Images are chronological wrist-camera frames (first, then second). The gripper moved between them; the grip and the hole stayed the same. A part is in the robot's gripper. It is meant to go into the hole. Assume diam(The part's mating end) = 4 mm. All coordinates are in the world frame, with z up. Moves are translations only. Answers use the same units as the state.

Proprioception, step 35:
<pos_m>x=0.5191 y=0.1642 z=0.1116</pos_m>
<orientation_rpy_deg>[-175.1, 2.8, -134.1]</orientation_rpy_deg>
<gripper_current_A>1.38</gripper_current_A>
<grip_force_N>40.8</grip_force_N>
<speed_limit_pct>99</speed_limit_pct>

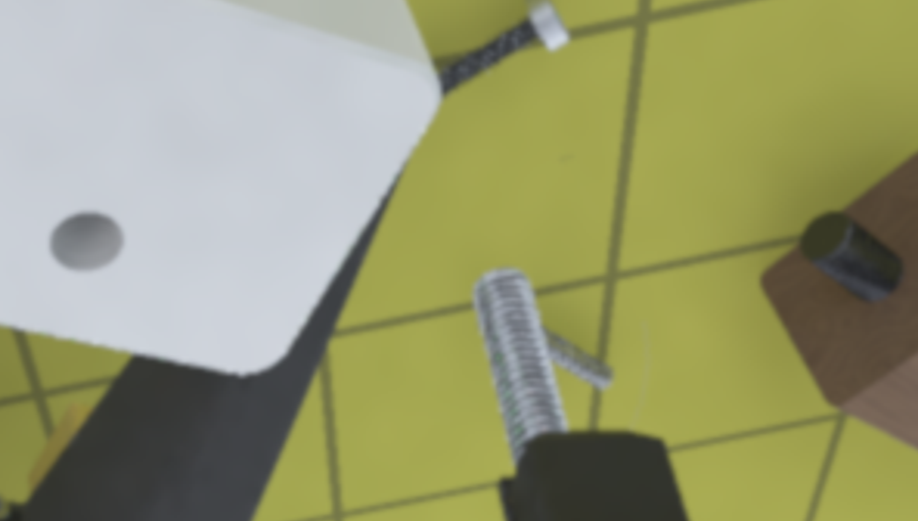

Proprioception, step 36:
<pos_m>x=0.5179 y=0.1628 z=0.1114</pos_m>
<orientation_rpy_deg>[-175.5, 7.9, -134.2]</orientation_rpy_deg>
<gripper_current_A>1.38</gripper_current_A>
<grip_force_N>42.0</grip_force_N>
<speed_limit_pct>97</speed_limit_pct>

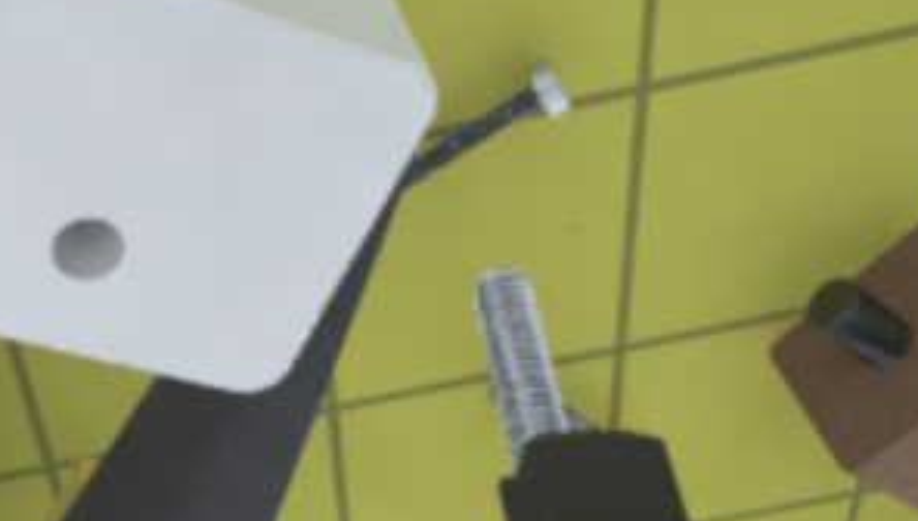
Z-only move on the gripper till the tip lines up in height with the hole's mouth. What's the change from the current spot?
x=0.0000 y=0.0000 z=-0.0093

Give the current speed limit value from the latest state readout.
97%

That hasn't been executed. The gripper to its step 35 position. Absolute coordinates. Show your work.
Now at x=0.5179 y=0.1628 z=0.1114
Move by x=0.0012 y=0.0014 z=0.0002
x: 0.5179 + 0.0012 = 0.5191
y: 0.1628 + 0.0014 = 0.1642
z: 0.1114 + 0.0002 = 0.1116
So: x=0.5191 y=0.1642 z=0.1116
